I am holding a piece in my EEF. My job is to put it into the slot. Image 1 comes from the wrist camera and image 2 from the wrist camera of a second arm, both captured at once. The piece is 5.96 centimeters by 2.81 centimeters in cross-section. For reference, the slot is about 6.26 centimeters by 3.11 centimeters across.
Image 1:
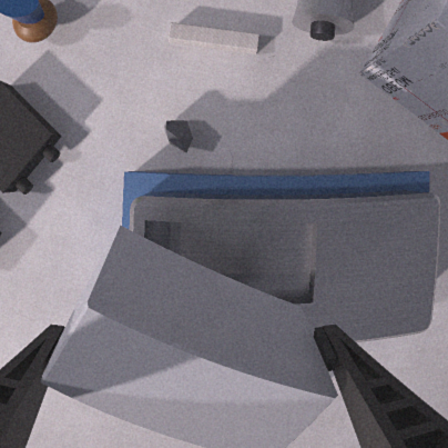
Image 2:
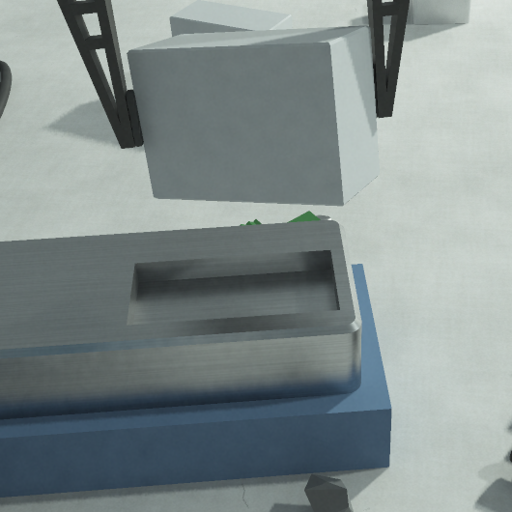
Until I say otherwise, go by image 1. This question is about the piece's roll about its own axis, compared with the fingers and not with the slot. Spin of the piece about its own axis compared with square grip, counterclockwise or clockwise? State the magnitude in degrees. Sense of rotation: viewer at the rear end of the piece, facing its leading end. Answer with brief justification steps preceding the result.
Across its leading end, its midline runs from [101, 262] to [274, 337]
Square in the fingers, that would run from [93, 300] to [289, 301]
So it's rolled about 29° clockwise
So: 29 deg clockwise
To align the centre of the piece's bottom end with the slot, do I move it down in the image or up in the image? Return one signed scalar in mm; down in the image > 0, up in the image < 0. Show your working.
Leading end at [191, 305], slot at [230, 265]
Gap along the axis ≈ 30.0 mm
Pushed straight in, it lands at [195, 279]
Its miss has a component of 14.2 px down in the image
Scale that way ≈ 2.58 px/mm
Offset = 14.2 / 2.58 = 5.5 mm
So: -5.5
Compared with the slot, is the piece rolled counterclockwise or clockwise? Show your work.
Across its leading end, its midline runs from [101, 262] to [274, 337]
Matched to the slot, that would run from [93, 298] to [288, 303]
So it's rolled about 27° clockwise
So: clockwise
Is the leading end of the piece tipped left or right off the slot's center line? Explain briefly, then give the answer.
Leading end at [191, 305]
30 mm back along its center line: [190, 370]
If it were straight, that would be at [184, 344]
The difference has a component of 5.3 px right
At about 4.34 px/mm, that's 5.3 / 4.34 = 1.2 mm
Its rear end leans asin(1.2 / 30) = 2° that way, so its leading end points left
So: left
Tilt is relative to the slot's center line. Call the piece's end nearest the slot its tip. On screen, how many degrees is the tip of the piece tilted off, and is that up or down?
15°, up
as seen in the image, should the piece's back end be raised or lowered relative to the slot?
it should be raised.
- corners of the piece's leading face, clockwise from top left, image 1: [121, 227], [297, 306], [251, 365], [83, 294]
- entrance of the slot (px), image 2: [233, 285]
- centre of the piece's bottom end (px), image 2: [266, 187]
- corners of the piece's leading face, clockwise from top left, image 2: [157, 198], [203, 172], [377, 176], [342, 206]
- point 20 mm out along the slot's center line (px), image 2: [227, 230]
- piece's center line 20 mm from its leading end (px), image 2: [258, 118]
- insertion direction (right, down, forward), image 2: [0.03, 0.75, 0.66]
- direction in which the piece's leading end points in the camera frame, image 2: [0.09, 0.89, 0.45]
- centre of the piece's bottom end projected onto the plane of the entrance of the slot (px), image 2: [273, 271]
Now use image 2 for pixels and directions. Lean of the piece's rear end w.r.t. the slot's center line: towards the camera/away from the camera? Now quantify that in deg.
15 deg away
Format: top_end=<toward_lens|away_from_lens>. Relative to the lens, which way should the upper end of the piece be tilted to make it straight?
top_end=toward_lens
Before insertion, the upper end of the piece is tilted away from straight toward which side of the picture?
Left
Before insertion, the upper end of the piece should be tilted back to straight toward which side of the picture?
Right
